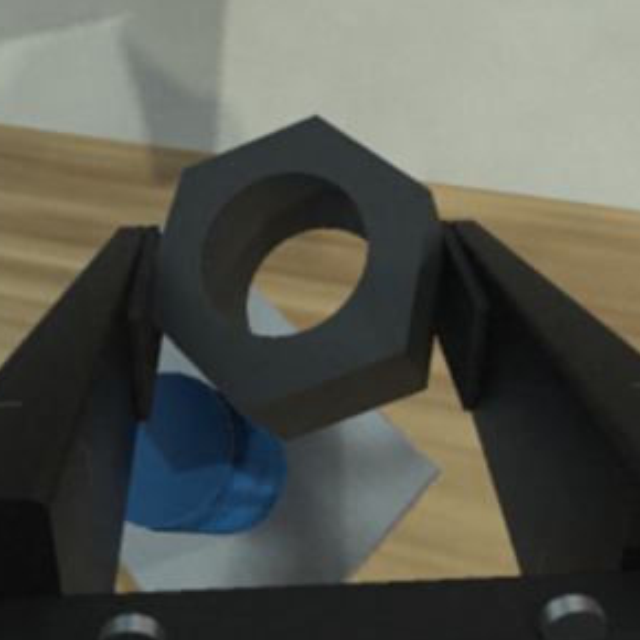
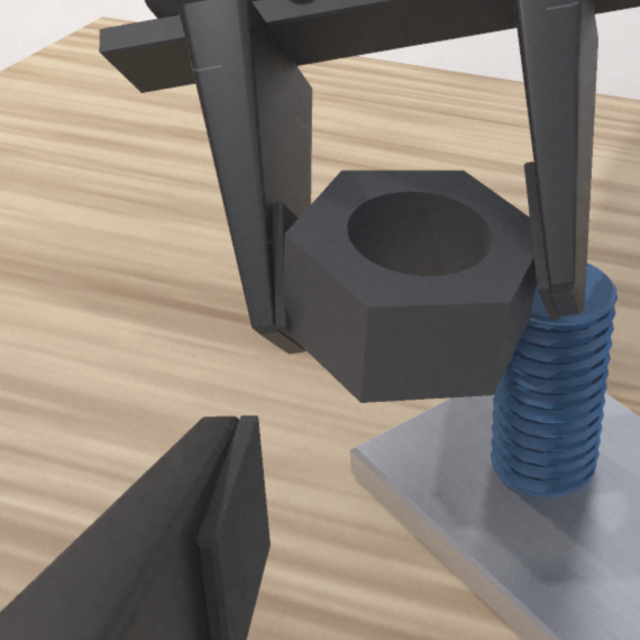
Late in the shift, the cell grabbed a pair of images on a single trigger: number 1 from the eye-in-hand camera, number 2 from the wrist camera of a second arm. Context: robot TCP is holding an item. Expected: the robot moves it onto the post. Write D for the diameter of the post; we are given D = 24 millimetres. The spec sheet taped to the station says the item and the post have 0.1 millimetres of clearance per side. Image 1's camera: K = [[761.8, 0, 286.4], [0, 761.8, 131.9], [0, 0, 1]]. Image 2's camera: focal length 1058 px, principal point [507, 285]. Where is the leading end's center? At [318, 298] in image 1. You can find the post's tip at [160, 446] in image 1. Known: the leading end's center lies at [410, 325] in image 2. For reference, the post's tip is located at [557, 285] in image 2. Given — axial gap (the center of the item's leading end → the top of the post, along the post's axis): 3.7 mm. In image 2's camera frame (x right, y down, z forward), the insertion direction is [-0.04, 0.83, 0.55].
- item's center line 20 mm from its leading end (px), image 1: [282, 250]
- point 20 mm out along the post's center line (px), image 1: [111, 429]
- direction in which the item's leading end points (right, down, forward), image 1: [0.29, 0.51, 0.81]
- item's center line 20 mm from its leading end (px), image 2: [420, 233]
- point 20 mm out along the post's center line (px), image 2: [564, 196]
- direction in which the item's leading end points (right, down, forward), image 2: [-0.14, 0.78, 0.60]
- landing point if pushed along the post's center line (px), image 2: [410, 341]
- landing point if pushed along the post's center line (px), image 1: [322, 304]
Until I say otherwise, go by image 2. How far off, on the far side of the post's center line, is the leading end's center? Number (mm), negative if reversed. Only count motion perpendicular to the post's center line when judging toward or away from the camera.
-19.7
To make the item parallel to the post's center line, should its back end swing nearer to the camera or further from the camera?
further
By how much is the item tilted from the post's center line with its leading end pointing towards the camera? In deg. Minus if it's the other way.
-4
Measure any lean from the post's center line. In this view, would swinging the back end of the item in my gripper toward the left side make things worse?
No
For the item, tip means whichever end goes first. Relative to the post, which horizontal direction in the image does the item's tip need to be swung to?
Right
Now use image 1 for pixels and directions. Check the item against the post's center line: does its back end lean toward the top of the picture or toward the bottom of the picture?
up
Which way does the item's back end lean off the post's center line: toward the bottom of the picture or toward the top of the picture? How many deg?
up, 3°
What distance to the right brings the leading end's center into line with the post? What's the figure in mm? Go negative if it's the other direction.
-26.2
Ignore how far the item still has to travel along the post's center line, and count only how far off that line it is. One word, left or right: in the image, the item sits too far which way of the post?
right
